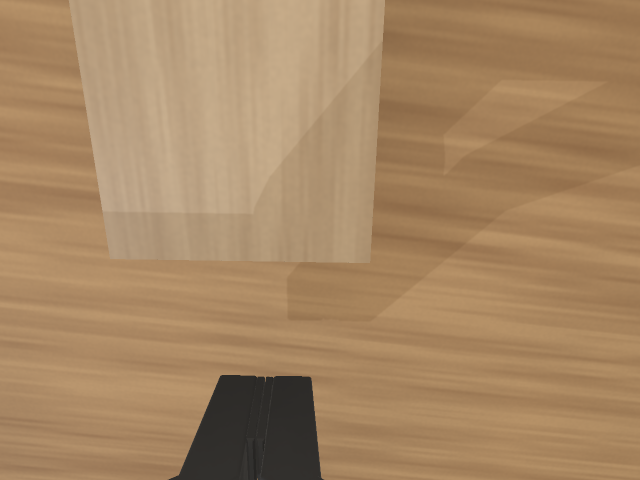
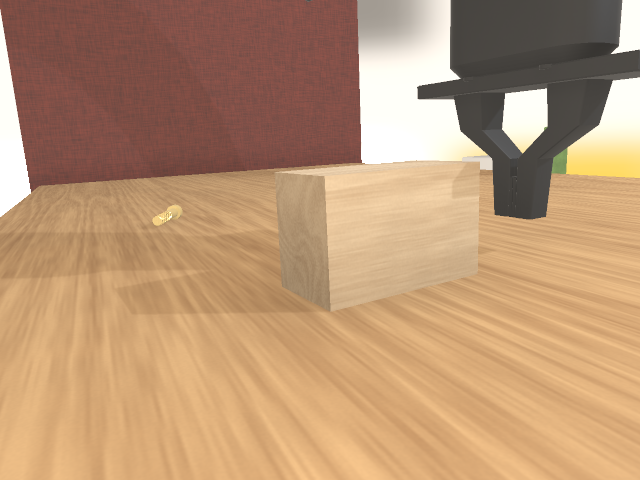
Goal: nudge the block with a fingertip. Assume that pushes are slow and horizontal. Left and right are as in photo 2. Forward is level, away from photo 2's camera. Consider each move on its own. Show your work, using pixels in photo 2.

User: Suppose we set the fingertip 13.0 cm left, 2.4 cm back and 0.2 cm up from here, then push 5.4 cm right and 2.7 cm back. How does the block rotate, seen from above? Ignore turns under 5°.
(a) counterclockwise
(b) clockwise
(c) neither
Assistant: Center of mass: (379, 224)
Path: (182, 237) to (336, 246)
Looking along the push, its line passes 2.0 cm right of the center of mass.
Pushing on the right turns it counterclockwise.
Answer: a

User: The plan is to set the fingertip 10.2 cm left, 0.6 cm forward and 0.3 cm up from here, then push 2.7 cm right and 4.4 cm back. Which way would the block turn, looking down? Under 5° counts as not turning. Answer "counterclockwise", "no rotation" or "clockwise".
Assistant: Center of mass: (379, 224)
Path: (269, 217) to (337, 235)
Looking along the push, its line passes 1.3 cm right of the center of mass.
Pushing on the right turns it counterclockwise.
Answer: counterclockwise
